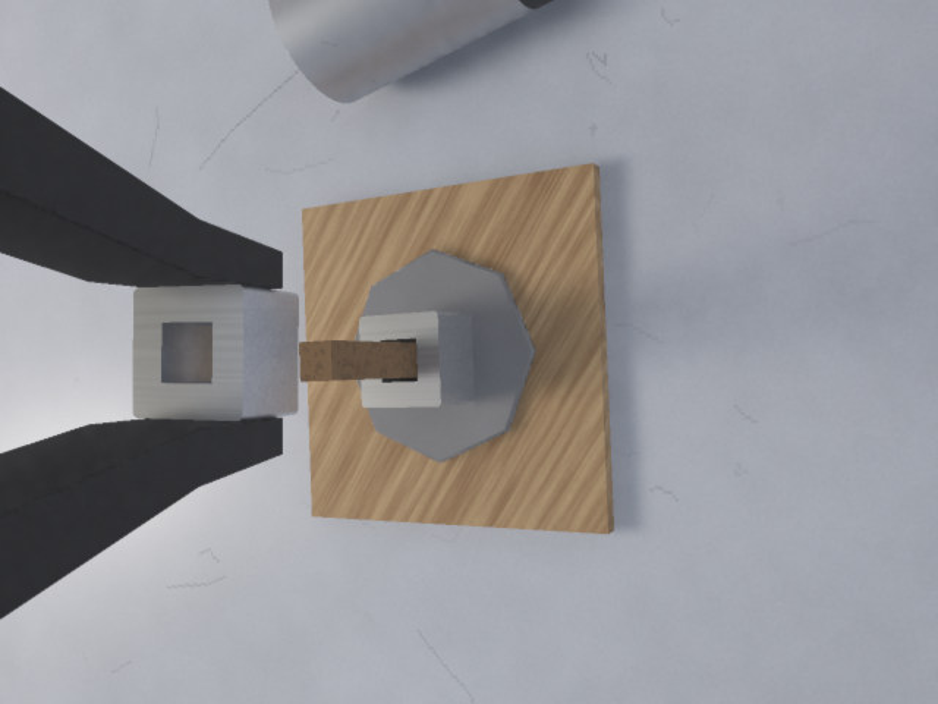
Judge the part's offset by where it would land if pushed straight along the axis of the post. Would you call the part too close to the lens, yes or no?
No
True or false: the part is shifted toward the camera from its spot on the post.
False
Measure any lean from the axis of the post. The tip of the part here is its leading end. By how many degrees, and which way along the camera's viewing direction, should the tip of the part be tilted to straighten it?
8° toward the camera
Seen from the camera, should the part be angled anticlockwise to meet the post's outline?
Yes
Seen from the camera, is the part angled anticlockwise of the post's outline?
No
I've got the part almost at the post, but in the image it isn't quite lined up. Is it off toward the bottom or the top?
top
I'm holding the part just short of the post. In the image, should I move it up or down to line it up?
down
